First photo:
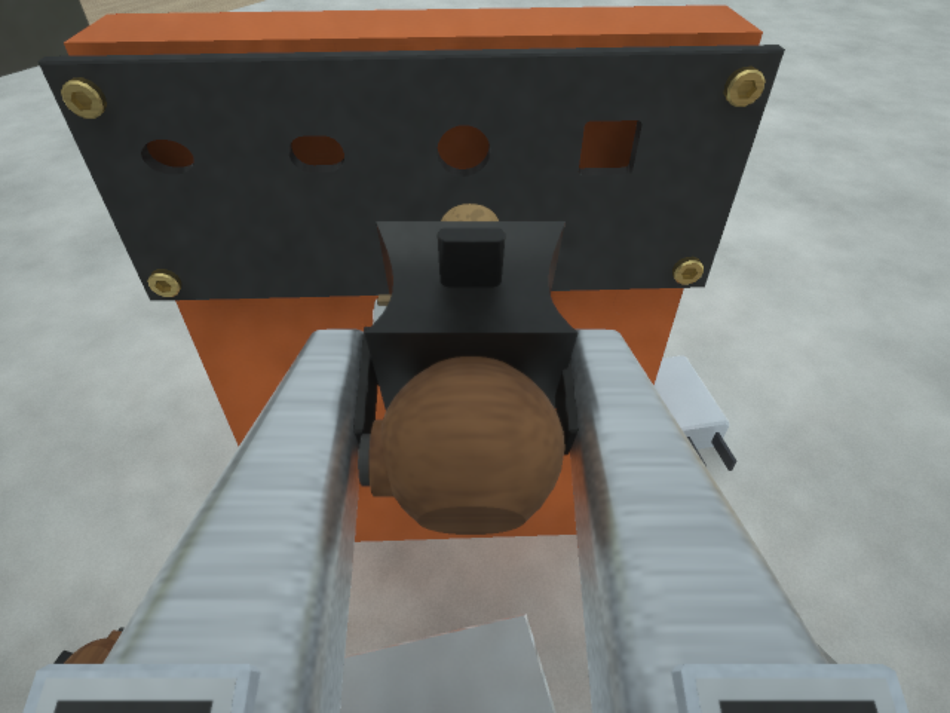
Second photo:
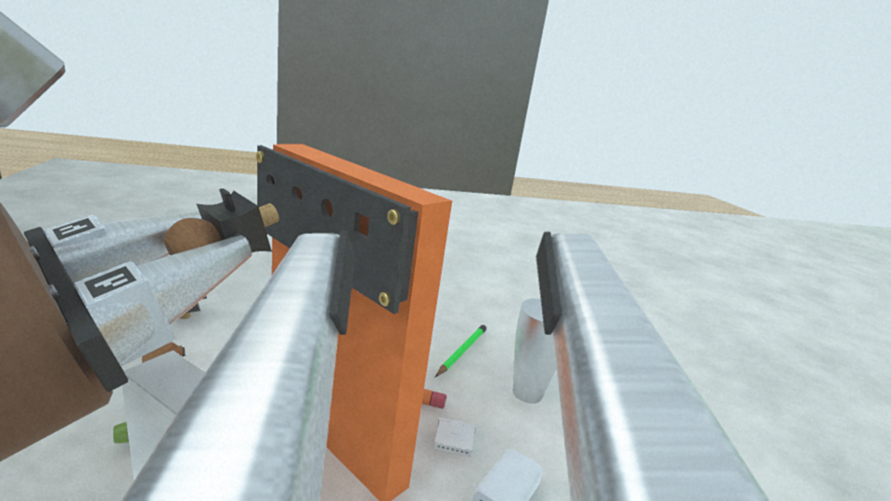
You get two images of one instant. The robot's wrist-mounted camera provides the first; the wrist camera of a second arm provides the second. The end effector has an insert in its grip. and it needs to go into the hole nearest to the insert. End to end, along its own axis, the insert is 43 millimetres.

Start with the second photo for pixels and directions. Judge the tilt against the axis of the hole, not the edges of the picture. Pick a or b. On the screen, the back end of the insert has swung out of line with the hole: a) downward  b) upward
a
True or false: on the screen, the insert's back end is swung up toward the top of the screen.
False
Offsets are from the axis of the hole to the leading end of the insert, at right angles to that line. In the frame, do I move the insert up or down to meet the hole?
down
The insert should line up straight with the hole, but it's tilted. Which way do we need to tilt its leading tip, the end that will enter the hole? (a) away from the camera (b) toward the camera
a
